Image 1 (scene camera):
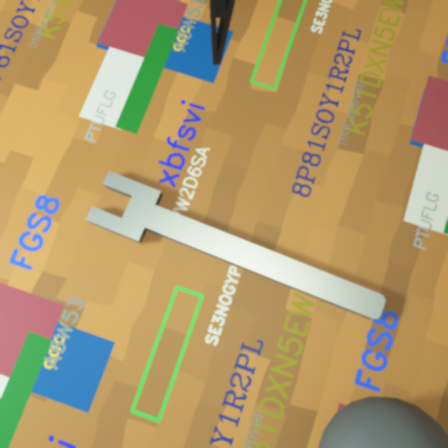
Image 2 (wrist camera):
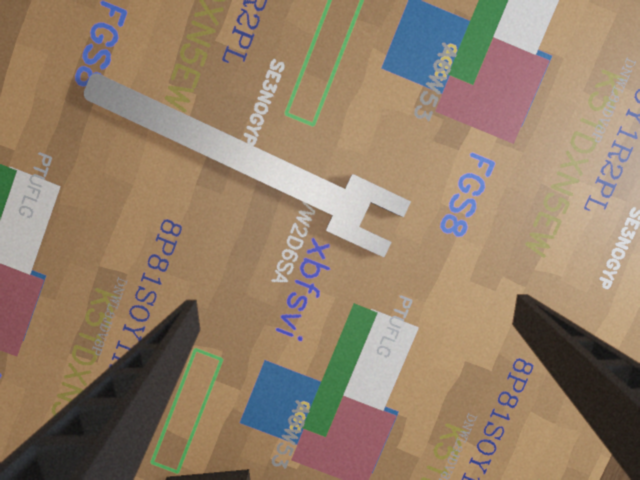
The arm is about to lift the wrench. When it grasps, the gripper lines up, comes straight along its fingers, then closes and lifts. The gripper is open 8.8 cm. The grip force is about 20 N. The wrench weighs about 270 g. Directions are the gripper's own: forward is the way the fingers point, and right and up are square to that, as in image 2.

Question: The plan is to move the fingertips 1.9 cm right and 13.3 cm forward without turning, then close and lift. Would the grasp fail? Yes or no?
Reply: Yes

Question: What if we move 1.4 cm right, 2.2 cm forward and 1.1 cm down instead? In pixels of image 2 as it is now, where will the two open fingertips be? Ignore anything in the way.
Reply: [261, 308] and [521, 303]

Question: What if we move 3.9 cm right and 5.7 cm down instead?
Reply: [337, 468] and [607, 463]

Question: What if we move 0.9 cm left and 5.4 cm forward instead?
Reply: [210, 247] and [430, 243]

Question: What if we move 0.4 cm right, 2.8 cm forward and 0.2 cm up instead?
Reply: [231, 267] and [490, 262]

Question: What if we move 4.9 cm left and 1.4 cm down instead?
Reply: [35, 361] and [338, 356]

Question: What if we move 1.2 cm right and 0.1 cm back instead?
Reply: [242, 316] and [560, 310]

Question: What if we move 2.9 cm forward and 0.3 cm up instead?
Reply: [220, 263] and [478, 259]

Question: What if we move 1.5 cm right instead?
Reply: [251, 313] and [566, 308]
